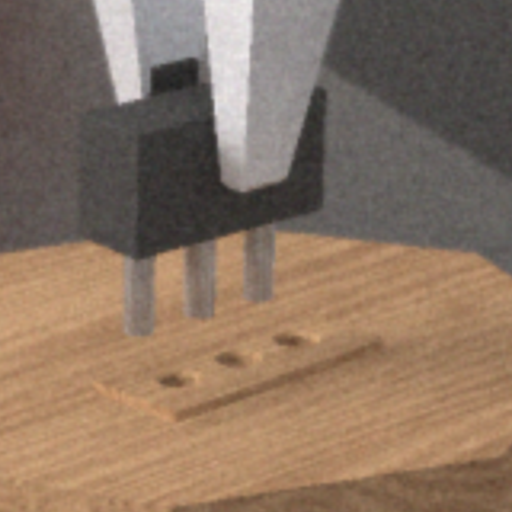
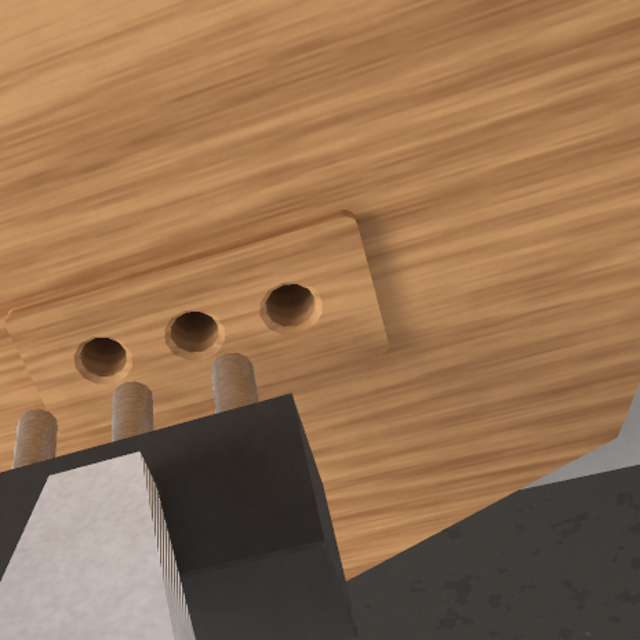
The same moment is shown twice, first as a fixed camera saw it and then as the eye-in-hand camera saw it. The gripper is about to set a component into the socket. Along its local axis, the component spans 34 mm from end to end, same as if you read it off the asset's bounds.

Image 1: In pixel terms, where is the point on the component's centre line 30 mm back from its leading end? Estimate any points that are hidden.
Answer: [203, 125]
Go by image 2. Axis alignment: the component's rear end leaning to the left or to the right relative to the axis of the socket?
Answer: Right
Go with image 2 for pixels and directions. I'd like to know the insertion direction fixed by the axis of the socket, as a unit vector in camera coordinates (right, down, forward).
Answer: [0.09, -0.54, 0.83]
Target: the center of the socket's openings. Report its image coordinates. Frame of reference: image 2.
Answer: [194, 335]
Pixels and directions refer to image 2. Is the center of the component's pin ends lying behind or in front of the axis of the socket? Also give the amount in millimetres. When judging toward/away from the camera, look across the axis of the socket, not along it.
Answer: Behind, 3 mm
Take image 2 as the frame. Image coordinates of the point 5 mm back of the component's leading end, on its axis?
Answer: [132, 425]
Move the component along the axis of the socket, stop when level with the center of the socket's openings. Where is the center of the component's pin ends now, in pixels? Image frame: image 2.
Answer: [135, 353]
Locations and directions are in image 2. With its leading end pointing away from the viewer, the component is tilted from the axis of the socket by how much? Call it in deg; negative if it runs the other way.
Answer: -3
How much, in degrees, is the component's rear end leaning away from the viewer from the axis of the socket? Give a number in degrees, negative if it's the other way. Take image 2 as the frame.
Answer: 3
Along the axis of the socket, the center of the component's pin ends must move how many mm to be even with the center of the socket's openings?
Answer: 9 mm
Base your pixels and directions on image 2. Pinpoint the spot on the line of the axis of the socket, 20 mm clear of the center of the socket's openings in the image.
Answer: [196, 436]
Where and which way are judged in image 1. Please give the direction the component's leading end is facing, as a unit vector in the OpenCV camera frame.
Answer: [0.03, 0.96, 0.27]
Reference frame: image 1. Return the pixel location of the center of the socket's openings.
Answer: [238, 358]
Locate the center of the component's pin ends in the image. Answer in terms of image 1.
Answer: [199, 313]
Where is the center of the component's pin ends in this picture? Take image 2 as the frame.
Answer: [132, 397]
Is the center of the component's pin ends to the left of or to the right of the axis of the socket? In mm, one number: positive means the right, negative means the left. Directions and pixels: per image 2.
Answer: -7
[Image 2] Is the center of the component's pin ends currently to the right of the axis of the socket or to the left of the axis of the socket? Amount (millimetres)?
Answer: Left, 7 mm
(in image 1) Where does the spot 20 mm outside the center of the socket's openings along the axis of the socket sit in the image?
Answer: [232, 234]
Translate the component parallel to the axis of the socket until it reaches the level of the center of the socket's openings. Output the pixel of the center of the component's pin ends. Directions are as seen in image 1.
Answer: [202, 371]
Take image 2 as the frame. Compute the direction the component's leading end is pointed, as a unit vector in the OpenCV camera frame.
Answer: [0.03, -0.59, 0.81]
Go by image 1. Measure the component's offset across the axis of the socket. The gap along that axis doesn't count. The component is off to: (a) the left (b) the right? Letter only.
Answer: a
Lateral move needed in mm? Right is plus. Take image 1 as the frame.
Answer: 6 mm
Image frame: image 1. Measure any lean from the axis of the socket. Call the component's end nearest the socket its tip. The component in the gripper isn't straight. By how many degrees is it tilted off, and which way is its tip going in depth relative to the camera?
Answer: 2°, tip away from the camera
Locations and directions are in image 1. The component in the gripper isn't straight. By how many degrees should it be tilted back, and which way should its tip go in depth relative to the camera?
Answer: 2°, tip toward the camera
